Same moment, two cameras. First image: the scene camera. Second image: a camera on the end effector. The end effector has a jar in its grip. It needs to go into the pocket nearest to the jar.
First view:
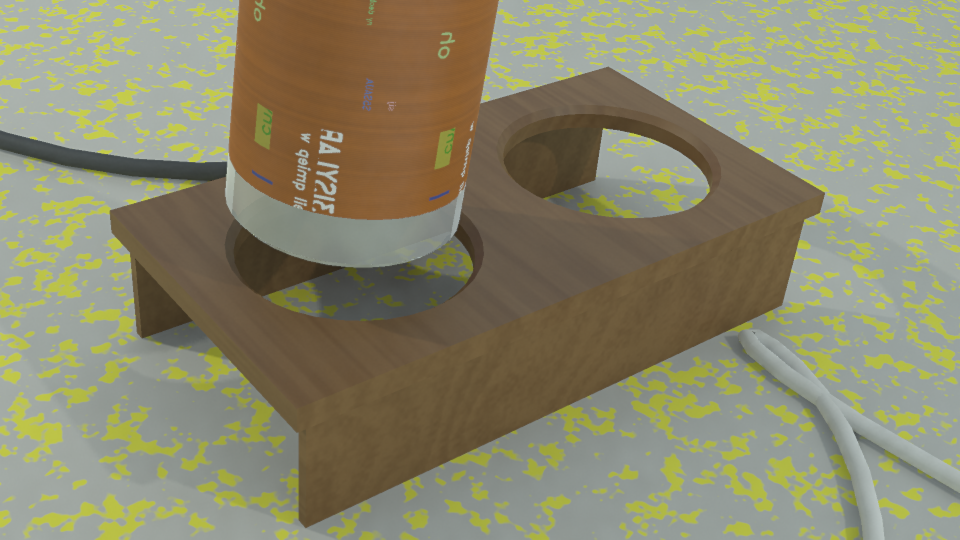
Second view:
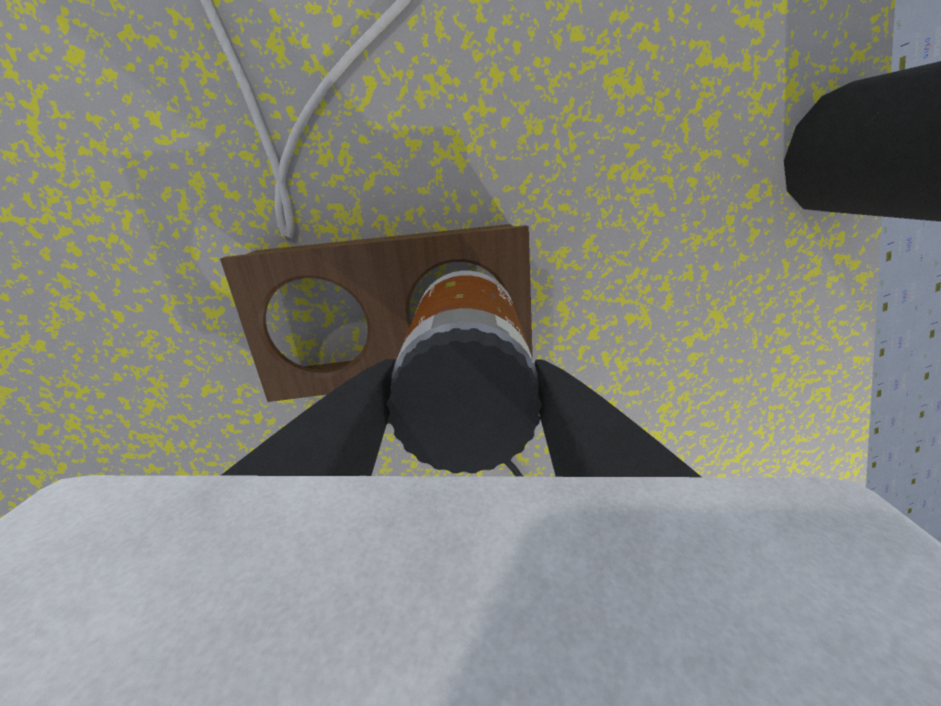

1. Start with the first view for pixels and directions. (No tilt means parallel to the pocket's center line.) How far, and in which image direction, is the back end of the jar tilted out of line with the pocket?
5° to the right
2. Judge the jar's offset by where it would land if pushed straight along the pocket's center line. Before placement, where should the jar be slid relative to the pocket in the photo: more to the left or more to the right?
It should be slid more to the right.
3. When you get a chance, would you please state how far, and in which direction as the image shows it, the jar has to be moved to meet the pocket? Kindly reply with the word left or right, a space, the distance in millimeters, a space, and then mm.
right 3.3 mm
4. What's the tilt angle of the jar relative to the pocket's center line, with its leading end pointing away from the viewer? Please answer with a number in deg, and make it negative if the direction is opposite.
-3
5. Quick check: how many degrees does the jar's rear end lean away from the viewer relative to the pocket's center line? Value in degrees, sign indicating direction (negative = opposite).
+3
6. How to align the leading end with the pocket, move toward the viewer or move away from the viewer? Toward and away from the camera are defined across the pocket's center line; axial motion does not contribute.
Away
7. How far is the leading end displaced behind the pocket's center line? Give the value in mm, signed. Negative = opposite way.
-1.3
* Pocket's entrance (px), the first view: [355, 243]
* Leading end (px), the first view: [342, 209]
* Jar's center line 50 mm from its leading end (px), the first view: [367, 12]
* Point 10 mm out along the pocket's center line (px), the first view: [356, 208]
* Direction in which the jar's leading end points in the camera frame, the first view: [-0.16, 0.84, 0.51]
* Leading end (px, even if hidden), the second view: [466, 318]
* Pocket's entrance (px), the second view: [458, 312]
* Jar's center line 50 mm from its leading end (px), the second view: [465, 352]
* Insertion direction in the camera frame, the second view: [-0.11, -0.39, 0.91]
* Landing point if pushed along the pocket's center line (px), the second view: [464, 312]
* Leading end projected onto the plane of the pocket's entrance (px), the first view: [342, 245]
